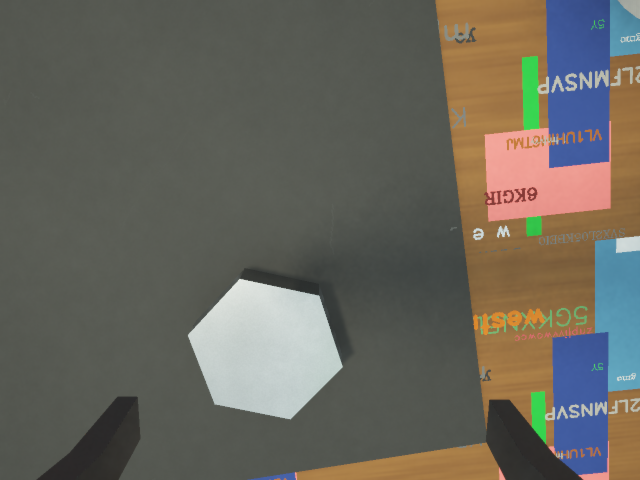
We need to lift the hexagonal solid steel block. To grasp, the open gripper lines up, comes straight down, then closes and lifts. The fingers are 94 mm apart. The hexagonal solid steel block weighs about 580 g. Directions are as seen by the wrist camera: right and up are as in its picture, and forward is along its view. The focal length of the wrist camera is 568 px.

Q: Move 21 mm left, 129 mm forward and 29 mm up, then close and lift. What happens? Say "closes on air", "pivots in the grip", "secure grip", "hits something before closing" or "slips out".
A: slips out
